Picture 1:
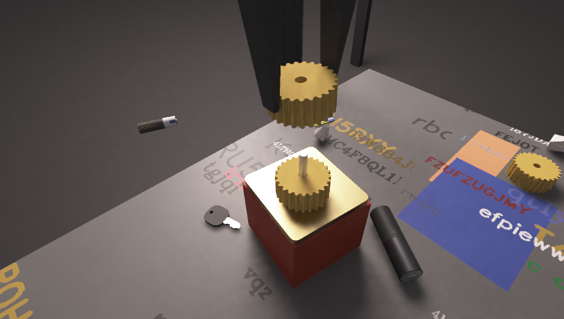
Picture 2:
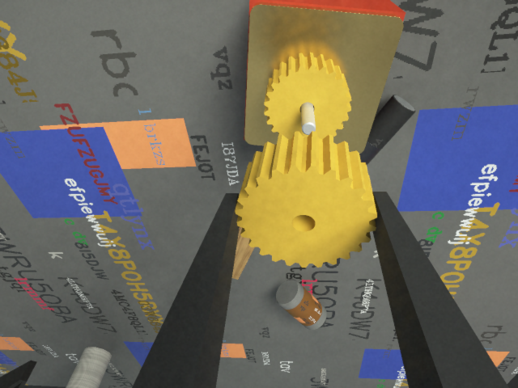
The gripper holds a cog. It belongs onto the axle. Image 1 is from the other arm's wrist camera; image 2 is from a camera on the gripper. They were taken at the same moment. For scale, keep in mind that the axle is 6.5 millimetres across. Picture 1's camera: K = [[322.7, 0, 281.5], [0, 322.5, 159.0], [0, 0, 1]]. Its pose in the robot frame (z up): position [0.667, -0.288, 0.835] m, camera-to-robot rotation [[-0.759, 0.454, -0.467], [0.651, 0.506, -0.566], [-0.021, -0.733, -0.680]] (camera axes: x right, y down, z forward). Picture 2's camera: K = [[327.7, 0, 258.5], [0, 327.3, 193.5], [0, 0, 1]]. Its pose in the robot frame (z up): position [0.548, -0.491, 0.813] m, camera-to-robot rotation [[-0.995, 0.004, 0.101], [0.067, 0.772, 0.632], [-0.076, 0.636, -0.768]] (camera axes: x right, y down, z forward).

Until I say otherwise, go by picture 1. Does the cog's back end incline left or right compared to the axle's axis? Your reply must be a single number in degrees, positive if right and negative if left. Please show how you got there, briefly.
Leading end at [301, 106]
20 mm back along its center line: [300, 79]
If it were straight, that would be at [302, 79]
The difference has a component of 1.6 px left
At about 1.64 px/mm, that's 1.6 / 1.64 = 1.0 mm
Its back end leans asin(1.0 / 20) = 3° that way, so its leading end points right
Final answer: -3
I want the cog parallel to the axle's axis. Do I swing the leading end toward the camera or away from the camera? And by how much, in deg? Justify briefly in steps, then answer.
Leading end at [301, 106]
20 mm back along its center line: [300, 79]
If it were straight, that would be at [302, 79]
The difference has a component of 0.7 px toward the camera
At about 0.82 px/mm, that's 0.7 / 0.82 = 0.9 mm
Its back end leans asin(0.9 / 20) = 3° that way, so its leading end points away from the camera
Final answer: toward, 3 degrees
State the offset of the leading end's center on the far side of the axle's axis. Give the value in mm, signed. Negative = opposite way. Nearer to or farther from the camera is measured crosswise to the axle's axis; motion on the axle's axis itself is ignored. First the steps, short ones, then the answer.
Picture 1: leading end at [301, 106], axle at [303, 153]
Picture 2: leading end at [305, 185], axle at [308, 129]
Let g be the gap along the axis, d the offset away from picture 1's camera, and s the offset to the right in picture 1
s ≈ -2.3 mm
In picture 1 it looks 30.7 mm out along the axis: 0.75 g + 0.67 d = 30.7
In picture 2 it looks 20.1 mm out along the axis: 0.48 g - 0.56 d + 0.68 s = 20.1
Solving: g = 42.8 mm, d = -2.0 mm
Final answer: -2.0
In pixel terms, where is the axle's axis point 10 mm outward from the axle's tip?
[303, 143]
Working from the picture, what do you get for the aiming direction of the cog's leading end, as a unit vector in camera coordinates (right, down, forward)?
[0.07, 0.71, 0.71]
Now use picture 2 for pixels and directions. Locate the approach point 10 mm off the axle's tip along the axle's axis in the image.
[309, 140]
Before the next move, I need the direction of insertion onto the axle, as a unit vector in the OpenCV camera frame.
[0.08, -0.64, 0.77]
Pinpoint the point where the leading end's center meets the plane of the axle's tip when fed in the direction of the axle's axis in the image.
[302, 129]
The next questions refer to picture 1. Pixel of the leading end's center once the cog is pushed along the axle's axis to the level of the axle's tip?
[300, 155]
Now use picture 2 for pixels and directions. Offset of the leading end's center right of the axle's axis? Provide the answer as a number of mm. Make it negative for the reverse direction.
-3.0
